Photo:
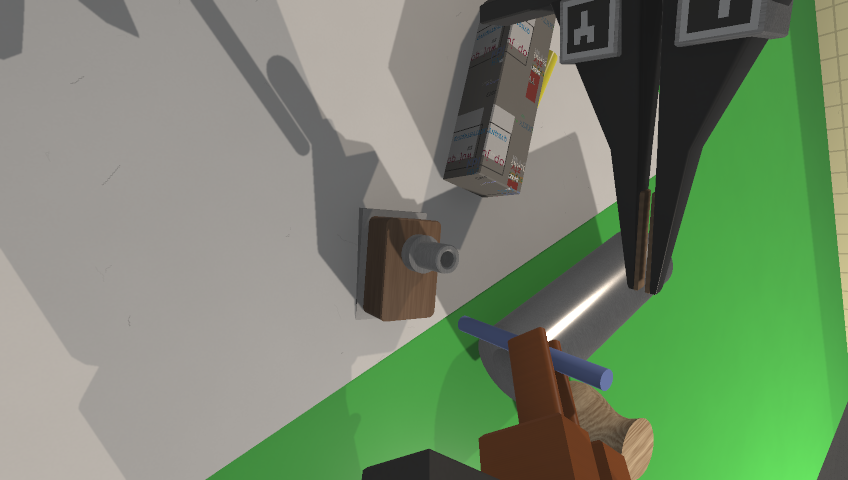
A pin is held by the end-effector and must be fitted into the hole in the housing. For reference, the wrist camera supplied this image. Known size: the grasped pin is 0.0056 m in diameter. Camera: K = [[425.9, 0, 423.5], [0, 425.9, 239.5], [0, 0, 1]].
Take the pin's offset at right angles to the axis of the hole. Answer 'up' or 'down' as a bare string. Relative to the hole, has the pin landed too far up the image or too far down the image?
down
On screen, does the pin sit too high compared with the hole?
No
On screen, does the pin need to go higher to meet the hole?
Yes
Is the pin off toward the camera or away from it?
away
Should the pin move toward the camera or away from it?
toward
